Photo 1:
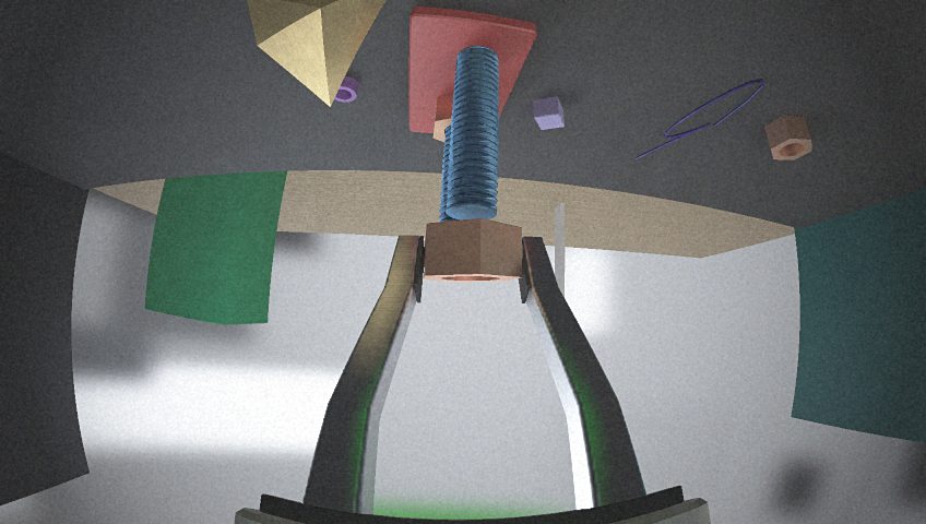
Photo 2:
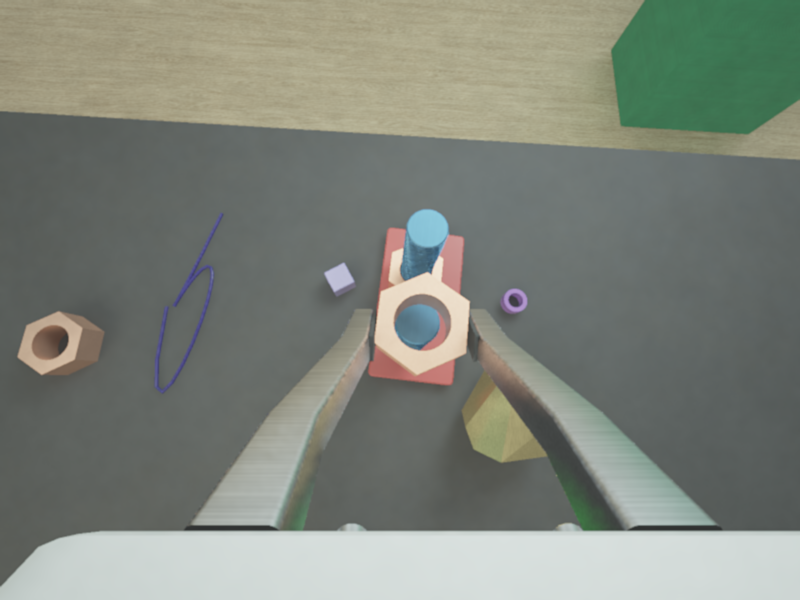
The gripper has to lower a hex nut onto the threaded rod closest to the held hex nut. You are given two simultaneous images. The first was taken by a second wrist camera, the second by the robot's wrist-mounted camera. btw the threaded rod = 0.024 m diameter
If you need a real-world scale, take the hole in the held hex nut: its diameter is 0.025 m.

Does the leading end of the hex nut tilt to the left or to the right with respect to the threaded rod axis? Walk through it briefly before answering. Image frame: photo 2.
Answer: Leading end at (419, 329)
20 mm back along its center line: (422, 321)
If it were straight, that would be at (424, 322)
The difference has a component of 2.0 px to the left
At about 2.33 px/mm, that's 2.0 / 2.33 = 0.9 mm
Its back end leans asin(0.9 / 20) = 3° that way, so its leading end points to the right
So: Right
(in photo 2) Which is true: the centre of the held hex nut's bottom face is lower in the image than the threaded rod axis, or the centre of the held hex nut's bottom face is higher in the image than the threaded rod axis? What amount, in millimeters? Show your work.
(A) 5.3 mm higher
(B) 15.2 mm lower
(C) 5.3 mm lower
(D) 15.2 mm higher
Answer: Leading end at (419, 329), threaded rod at (417, 321)
Gap along the axis ≈ 8.9 mm
Pushed straight on, it lands at (418, 332)
Its miss has a component of 10.3 px toward the bottom of the picture
Scale that way ≈ 1.95 px/mm
Offset = 10.3 / 1.95 = 5.3 mm
So: C
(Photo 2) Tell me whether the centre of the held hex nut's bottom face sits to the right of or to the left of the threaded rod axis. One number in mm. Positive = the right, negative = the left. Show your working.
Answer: Leading end at (419, 329), threaded rod at (417, 321)
Gap along the axis ≈ 8.9 mm
Pushed straight on, it lands at (418, 332)
Its miss has a component of 0.2 px to the right
Scale that way ≈ 1.96 px/mm
Offset = 0.2 / 1.96 = 0.1 mm
So: 0.1
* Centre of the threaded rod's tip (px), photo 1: (471, 214)
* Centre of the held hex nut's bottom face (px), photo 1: (470, 230)
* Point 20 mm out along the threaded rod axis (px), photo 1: (469, 258)
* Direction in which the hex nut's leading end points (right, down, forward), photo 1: [0.01, -0.99, 0.13]
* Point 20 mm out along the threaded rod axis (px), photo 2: (421, 314)
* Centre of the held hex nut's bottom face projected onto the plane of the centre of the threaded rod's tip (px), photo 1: (471, 211)
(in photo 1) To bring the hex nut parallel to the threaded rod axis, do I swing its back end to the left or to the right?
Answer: Left
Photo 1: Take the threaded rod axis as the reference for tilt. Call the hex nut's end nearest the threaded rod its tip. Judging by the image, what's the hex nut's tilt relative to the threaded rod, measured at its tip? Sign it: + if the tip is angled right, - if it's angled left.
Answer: -2°
